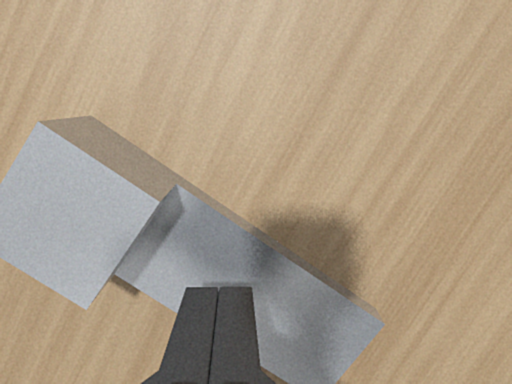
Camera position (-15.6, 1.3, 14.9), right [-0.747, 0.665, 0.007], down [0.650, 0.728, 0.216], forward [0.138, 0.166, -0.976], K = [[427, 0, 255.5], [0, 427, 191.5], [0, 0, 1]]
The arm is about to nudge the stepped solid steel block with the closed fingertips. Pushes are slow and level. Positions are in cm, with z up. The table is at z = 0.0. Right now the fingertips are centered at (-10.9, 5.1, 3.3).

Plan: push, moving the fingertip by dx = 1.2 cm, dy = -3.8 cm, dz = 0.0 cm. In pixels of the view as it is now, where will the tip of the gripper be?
(99, 238)

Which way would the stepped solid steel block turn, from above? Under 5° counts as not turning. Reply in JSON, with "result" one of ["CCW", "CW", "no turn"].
{"result": "no turn"}
